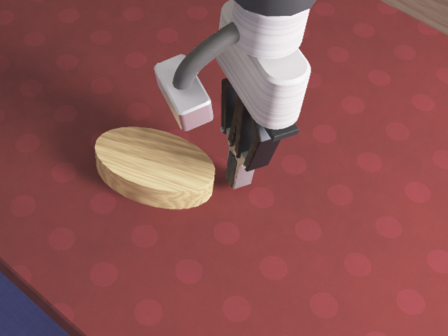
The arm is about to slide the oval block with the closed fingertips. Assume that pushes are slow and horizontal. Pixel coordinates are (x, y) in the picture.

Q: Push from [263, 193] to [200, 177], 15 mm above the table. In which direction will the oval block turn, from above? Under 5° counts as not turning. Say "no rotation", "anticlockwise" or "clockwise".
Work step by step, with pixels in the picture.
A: In the picture, it goes mostly left.
The center of mass is at [154, 167].
The push's line passes through the center of mass.
Pushing left, through the center of mass, slides it with almost no turn.
Answer: no rotation
